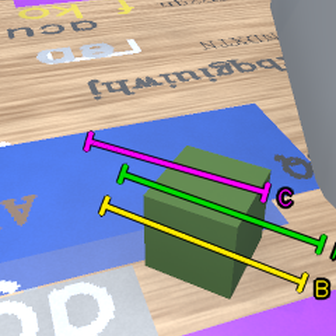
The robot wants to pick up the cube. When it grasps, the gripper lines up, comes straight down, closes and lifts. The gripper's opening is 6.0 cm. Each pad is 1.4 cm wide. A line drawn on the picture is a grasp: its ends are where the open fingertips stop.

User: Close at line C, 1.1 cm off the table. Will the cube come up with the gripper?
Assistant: No
